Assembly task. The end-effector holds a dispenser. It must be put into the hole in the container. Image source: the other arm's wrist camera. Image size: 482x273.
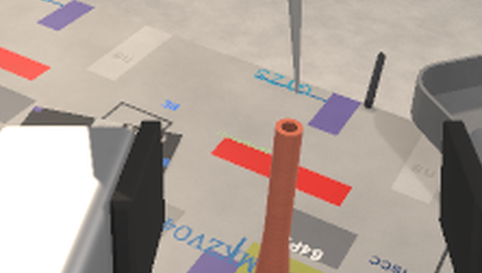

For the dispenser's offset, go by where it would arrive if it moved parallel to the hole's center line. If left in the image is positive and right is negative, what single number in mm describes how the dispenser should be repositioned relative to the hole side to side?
+1.3 mm
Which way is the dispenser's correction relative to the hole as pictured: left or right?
Left
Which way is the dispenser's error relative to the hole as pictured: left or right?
Right
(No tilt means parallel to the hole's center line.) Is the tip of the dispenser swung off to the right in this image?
Yes.
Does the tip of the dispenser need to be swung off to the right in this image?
No.
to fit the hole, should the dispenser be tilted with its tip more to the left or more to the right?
left
